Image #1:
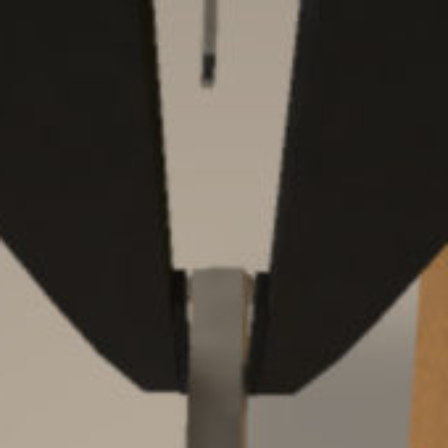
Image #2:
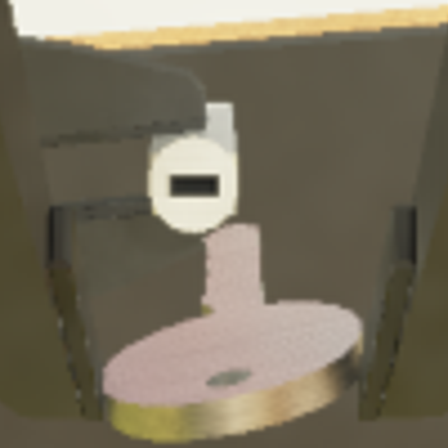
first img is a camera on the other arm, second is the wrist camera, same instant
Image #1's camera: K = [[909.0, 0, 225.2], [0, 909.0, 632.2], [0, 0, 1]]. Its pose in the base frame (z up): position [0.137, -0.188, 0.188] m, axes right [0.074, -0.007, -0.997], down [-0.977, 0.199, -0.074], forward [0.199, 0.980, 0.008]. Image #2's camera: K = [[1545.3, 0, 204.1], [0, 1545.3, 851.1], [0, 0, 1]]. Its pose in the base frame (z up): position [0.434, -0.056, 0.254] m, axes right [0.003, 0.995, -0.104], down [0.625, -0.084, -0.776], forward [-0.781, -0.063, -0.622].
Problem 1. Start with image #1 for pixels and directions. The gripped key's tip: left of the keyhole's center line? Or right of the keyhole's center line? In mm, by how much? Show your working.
Tip at (207, 84), keyhole at (222, 290)
Gap along the axis ≈ 41.3 mm
Pushed straight in, it lands at (199, 307)
Its miss has a component of 22.1 px left
Scale that way ≈ 6.46 px/mm
Offset = 22.1 / 6.46 = 3.4 mm
Final answer: left, 3.4 mm
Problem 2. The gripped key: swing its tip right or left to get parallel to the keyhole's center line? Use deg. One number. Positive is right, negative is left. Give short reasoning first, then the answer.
Tip at (207, 84)
10 mm back along its center line: (209, 32)
If it were straight, that would be at (209, 33)
The difference has a component of 0.1 px left
At about 5.92 px/mm, that's 0.1 / 5.92 = 0.0 mm
Its rear end leans asin(0.0 / 10) = 0° that way
Final answer: 0
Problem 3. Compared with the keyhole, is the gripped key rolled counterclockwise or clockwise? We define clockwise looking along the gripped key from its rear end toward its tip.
counterclockwise
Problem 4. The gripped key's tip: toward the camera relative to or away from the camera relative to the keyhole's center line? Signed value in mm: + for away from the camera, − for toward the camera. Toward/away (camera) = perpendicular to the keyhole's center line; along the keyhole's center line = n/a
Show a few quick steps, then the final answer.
Image #1: tip at (207, 84), keyhole at (222, 290)
Image #2: tip at (232, 235), keyhole at (193, 185)
Let g be the gap along the axis, d the offset away from image #1's camera, and s the offset to the right in image #1
s ≈ -3.4 mm
In image #1 it looks 32.2 mm out along the axis: 0.84 g - 0.54 d - 0.01 s = 32.2
In image #2 it looks 4.4 mm across the axis (right is positive): 0.99 d + 0.14 s = 4.4
Solving: g = 41.5 mm, d = 4.9 mm
Final answer: +4.9
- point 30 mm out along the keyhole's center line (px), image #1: (227, 121)
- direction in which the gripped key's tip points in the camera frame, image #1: [-0.03, 0.98, -0.19]
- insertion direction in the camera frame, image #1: [-0.03, 0.98, -0.21]
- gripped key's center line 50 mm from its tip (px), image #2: (232, 389)
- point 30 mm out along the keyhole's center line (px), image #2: (193, 245)
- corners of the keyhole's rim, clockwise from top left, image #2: (168, 174), (218, 173), (218, 196), (168, 196)
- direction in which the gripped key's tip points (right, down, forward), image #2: [0.02, -0.59, 0.81]
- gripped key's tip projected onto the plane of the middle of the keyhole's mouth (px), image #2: (226, 153)
